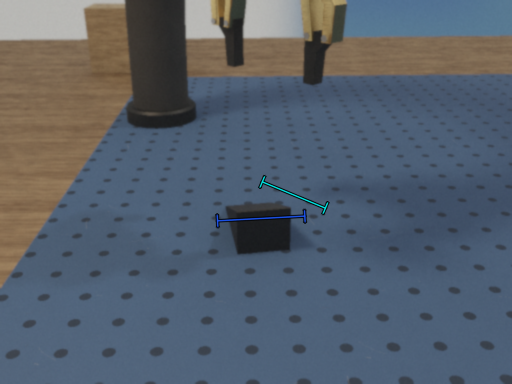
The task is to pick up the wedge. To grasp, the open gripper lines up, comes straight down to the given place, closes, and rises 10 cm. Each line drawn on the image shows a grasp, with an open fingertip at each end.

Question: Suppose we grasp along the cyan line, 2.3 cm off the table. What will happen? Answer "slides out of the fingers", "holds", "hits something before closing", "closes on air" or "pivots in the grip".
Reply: closes on air
